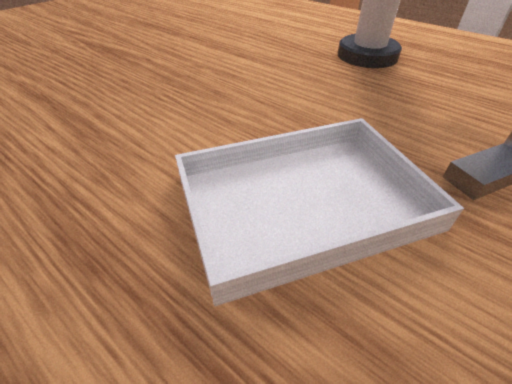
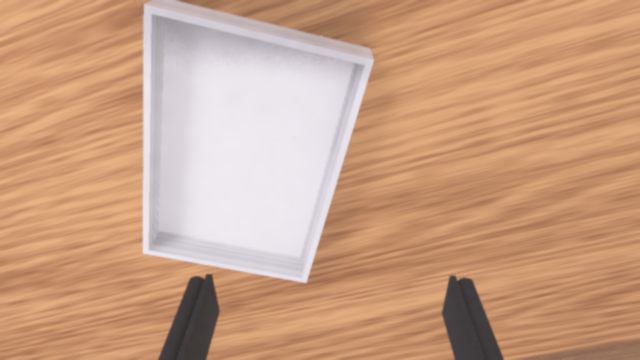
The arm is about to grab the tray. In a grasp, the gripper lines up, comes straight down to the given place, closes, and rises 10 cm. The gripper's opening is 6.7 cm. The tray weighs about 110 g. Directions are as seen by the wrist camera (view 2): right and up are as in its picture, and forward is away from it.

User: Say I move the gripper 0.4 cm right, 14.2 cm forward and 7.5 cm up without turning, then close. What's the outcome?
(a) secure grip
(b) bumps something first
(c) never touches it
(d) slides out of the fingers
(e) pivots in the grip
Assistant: a

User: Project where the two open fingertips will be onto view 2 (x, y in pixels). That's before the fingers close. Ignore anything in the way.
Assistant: [278, 114] and [383, 114]

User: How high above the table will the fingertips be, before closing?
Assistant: 0.8 cm

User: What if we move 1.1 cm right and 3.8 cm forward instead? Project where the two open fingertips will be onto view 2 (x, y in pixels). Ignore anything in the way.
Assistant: [268, 265] and [443, 266]

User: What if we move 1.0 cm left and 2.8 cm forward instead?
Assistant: [208, 271] and [393, 272]

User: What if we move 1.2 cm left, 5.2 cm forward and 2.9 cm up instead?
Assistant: [218, 190] and [377, 190]

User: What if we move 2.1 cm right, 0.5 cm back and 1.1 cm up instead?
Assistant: [286, 260] and [527, 261]

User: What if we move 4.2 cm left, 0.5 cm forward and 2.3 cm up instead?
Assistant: [82, 213] and [300, 213]

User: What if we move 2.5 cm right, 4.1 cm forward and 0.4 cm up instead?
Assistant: [305, 254] and [477, 255]

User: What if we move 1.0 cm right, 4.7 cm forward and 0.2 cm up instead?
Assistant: [270, 255] and [434, 255]

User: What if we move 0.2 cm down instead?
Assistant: [216, 298] and [445, 300]
